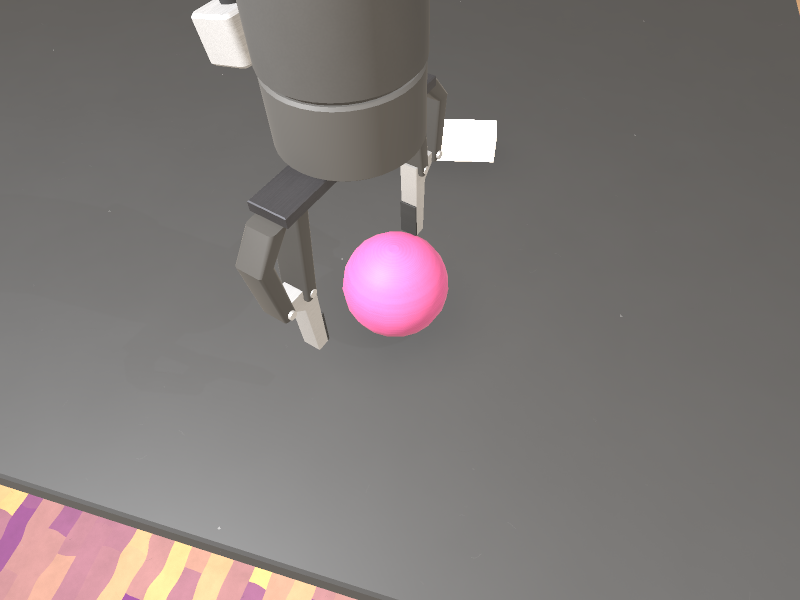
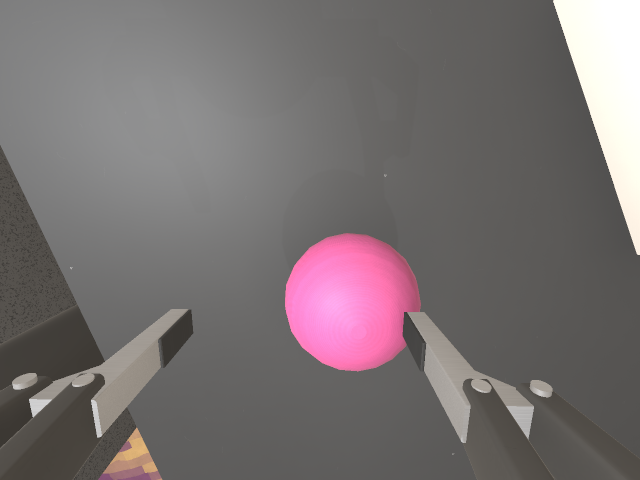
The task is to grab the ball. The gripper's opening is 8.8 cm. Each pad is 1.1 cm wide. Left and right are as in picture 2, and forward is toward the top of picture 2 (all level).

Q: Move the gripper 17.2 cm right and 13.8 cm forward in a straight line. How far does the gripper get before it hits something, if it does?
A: All the way
